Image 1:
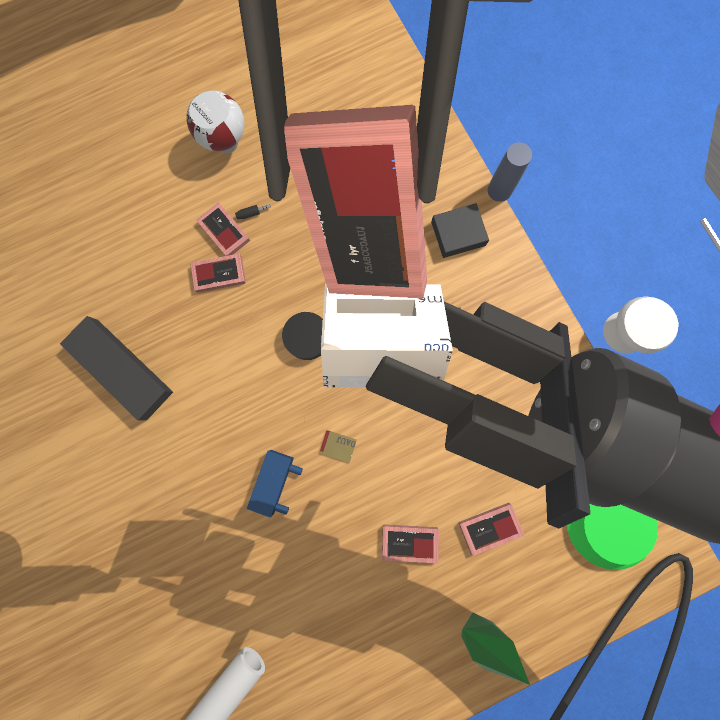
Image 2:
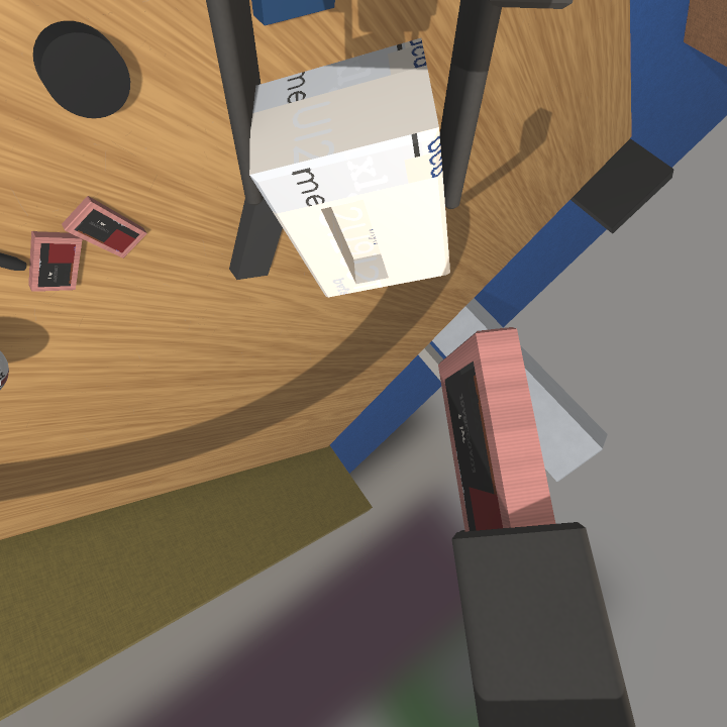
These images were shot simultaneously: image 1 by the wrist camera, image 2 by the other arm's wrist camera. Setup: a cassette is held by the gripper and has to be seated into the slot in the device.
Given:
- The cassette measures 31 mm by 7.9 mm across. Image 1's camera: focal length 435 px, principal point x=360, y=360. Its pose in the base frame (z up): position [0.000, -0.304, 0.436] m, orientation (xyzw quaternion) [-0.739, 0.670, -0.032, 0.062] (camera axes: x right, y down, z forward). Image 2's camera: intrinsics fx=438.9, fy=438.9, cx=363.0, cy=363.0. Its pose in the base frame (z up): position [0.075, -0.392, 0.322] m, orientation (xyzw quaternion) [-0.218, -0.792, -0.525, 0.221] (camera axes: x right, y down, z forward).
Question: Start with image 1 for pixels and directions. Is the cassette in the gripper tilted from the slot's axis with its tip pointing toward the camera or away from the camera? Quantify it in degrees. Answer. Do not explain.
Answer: away, 1°
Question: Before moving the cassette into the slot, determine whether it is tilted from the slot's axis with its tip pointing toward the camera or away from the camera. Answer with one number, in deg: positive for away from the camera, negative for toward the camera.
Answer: 1
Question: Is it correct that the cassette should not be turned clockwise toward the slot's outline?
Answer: Yes
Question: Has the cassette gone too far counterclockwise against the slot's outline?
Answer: No
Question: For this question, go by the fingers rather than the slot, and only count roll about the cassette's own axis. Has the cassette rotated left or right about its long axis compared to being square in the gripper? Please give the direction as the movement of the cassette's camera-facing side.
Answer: left
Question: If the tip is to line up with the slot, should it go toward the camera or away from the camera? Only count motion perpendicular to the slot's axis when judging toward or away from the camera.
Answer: away
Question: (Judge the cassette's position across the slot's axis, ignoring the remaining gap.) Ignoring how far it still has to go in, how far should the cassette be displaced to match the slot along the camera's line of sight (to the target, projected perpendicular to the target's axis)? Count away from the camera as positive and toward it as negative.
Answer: +22.6 mm
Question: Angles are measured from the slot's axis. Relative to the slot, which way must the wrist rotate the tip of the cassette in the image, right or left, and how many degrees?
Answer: Left, 11 degrees
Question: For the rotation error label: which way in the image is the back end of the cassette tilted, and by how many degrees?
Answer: Left, 11°
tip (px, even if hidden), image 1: x=377, y=288
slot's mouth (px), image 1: x=376, y=307
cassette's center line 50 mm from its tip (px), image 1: x=348, y=131
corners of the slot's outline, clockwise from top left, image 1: x=336, y=298, x=414, y=299, x=416, y=315, x=336, y=315
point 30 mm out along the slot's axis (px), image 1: x=380, y=246
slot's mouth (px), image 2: x=359, y=247
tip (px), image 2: x=471, y=347
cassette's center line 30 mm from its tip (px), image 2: x=495, y=486
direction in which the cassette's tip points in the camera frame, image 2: [-0.13, -0.97, 0.18]
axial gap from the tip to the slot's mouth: 30.6 mm
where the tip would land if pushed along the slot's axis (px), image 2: x=449, y=233
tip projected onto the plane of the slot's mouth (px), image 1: x=373, y=349
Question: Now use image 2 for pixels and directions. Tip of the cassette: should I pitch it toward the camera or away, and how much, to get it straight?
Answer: Away, 11°
